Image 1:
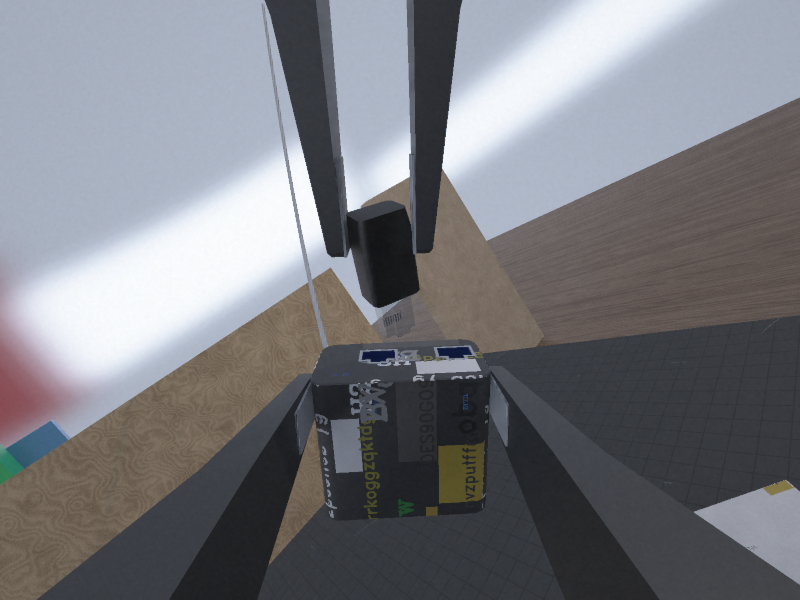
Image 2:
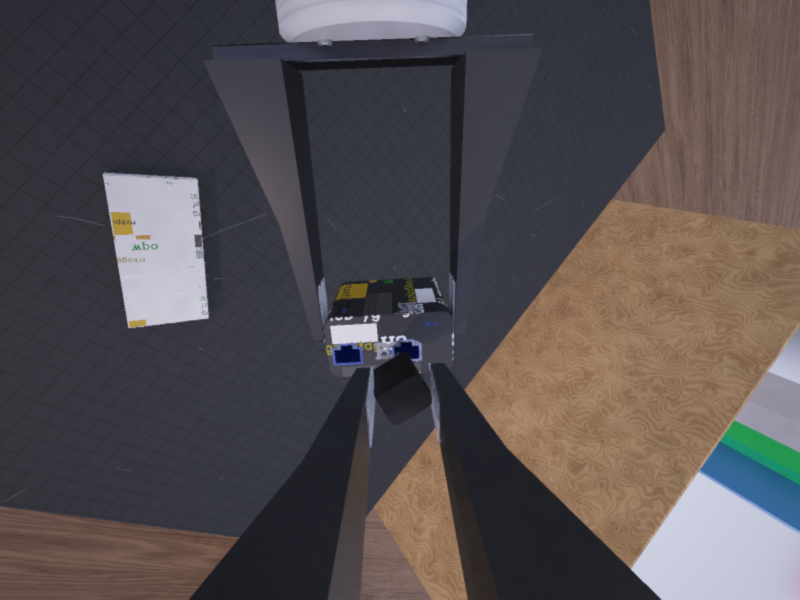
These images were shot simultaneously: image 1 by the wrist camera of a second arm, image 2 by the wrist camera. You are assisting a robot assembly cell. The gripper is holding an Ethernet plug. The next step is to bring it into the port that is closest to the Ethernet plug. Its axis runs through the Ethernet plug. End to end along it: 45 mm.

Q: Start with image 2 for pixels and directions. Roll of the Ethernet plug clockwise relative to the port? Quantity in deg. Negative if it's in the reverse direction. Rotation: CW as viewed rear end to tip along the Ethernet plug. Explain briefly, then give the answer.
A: Across its tip, its midline runs from (380, 371) to (402, 358)
Matched to the port, that would run from (378, 366) to (403, 363)
So it's rolled about 26° counterclockwise
Answer: -26
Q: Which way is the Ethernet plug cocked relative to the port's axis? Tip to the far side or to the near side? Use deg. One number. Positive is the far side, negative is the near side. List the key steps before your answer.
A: If it were straight, the Ethernet plug would be seen about 30° from end-on
It's seen about 17° from end-on
Its rear end leans 30 - 17 = 13° to the near side, so its tip points to the far side
Answer: 13
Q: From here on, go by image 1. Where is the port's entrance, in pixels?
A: (378, 355)
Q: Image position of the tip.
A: (397, 328)
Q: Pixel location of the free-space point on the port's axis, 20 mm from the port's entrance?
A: (375, 304)
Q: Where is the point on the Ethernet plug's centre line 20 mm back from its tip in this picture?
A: (388, 280)
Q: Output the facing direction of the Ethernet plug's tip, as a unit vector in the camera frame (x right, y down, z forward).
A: [0.15, 0.85, 0.51]
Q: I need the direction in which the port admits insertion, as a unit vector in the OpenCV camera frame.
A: [0.04, 0.96, 0.29]
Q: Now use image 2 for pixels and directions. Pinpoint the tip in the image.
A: (391, 364)
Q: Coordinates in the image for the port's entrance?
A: (406, 352)
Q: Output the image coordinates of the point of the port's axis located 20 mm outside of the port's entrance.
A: (408, 374)
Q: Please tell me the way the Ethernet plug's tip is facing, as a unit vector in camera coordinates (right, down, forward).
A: [-0.13, -0.10, 0.99]
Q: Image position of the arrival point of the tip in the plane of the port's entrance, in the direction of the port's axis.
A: (391, 353)
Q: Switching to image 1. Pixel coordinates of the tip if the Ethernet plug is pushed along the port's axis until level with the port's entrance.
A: (398, 354)
